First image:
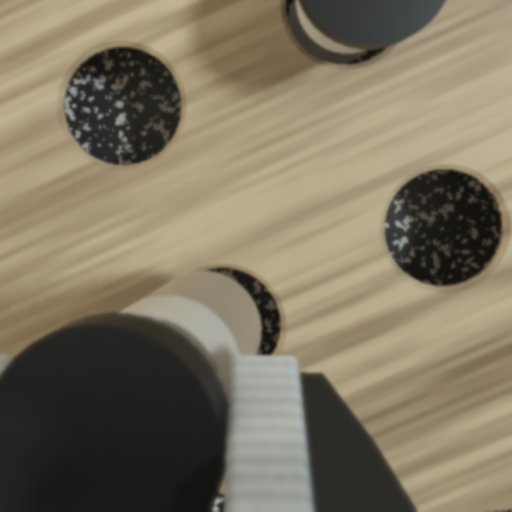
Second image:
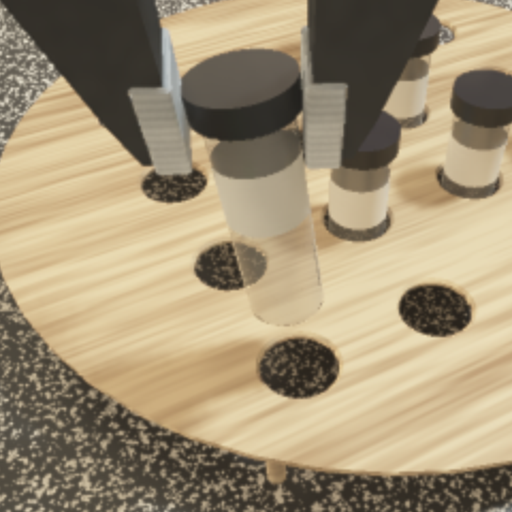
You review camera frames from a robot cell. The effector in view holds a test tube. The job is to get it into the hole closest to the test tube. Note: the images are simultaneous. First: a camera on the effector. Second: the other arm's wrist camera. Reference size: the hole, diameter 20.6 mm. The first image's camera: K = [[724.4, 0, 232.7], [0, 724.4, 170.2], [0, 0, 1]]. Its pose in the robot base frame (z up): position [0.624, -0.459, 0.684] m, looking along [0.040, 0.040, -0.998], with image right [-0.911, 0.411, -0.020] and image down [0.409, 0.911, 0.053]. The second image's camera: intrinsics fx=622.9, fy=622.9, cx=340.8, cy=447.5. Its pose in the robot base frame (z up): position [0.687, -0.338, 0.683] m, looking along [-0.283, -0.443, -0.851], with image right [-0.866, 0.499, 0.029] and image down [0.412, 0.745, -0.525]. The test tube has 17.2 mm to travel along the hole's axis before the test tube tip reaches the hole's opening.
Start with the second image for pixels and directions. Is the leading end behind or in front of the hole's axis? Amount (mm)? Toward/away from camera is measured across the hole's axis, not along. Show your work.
The second image: leading end at (287, 302), hole at (299, 364)
The first image: leading end at (204, 327), hole at (222, 326)
Let g be the gap along the axis, d the offset away from the second image's camera, and s the offset to the right in the second image
s ≈ -2.1 mm
In the second image it looks 14.4 mm out along the axis: 0.63 g + 0.77 d + 0.01 s = 14.4
In the first image it looks 0.5 mm out along the axis: 0.26 g - 0.96 d - 0.11 s = 0.5
Solving: g = 17.5 mm, d = 4.4 mm
=> behind, 4.4 mm
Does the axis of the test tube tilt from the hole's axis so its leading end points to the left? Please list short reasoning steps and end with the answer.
Leading end at (287, 302)
50 mm back along its center line: (239, 78)
If it were straight, that would be at (274, 85)
The difference has a component of 34.9 px to the left
At about 5.98 px/mm, that's 34.9 / 5.98 = 5.8 mm
Its rear end leans asin(5.8 / 50) = 7° that way, so its leading end points to the right
=> no
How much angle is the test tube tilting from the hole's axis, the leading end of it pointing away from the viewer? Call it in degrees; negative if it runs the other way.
-4
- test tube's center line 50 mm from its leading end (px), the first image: (99, 449)
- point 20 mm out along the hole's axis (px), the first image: (217, 363)
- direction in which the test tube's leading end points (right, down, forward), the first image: [0.14, 0.01, 0.99]
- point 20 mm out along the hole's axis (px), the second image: (297, 307)
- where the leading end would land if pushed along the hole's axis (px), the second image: (290, 350)
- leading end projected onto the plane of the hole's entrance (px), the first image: (210, 301)
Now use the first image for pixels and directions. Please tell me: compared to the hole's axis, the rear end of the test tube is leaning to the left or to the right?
left
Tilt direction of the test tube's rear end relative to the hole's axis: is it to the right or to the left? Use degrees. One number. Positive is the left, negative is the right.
7
